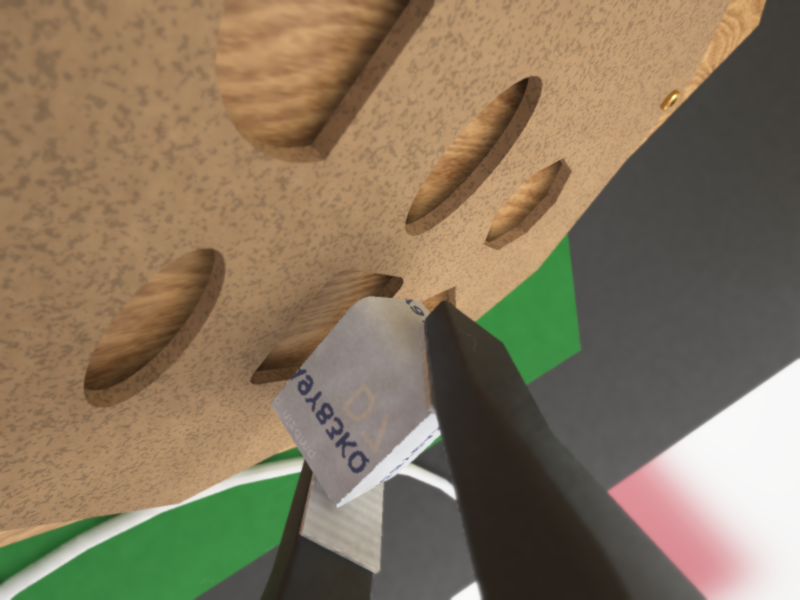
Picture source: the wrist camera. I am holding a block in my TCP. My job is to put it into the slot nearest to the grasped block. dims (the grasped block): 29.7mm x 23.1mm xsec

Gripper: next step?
It's lined up and straight, so slide it straight in.
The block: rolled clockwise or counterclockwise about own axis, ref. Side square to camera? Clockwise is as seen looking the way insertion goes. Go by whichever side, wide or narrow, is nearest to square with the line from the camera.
Counterclockwise
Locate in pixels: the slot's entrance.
[330, 329]
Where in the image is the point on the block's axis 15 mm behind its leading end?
[394, 412]
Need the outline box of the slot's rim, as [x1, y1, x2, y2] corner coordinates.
[242, 267, 409, 386]
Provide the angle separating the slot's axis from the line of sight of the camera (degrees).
65.4 degrees
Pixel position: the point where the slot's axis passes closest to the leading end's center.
[348, 352]
